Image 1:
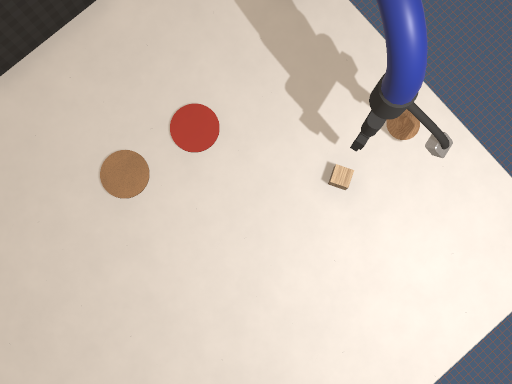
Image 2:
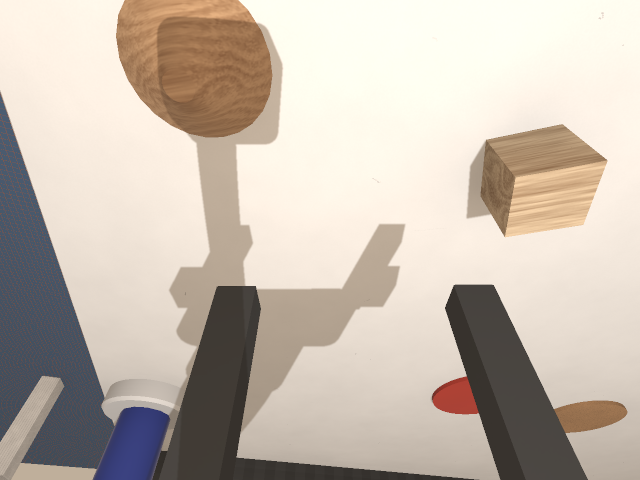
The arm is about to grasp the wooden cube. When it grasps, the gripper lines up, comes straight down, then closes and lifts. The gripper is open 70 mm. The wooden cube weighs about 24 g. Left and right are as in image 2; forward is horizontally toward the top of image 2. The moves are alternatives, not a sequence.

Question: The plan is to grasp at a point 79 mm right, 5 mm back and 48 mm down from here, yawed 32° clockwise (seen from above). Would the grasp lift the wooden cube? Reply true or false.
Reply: false

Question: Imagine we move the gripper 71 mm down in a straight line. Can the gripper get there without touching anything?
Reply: Yes

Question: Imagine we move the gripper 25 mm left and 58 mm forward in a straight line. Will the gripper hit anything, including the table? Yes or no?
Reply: No

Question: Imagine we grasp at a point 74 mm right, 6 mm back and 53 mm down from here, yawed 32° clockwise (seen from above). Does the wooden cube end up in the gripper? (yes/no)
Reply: no

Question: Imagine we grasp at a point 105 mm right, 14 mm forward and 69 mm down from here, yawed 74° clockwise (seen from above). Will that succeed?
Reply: Yes

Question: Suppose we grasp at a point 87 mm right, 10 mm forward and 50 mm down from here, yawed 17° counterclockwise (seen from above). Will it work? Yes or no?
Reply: Yes
